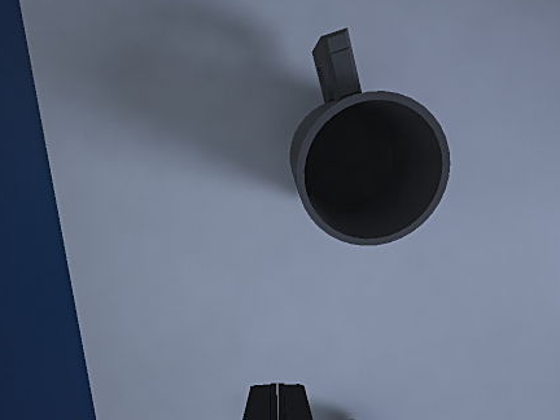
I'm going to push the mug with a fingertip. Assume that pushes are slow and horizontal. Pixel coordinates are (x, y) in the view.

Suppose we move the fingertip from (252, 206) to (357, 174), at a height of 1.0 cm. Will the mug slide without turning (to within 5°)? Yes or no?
No
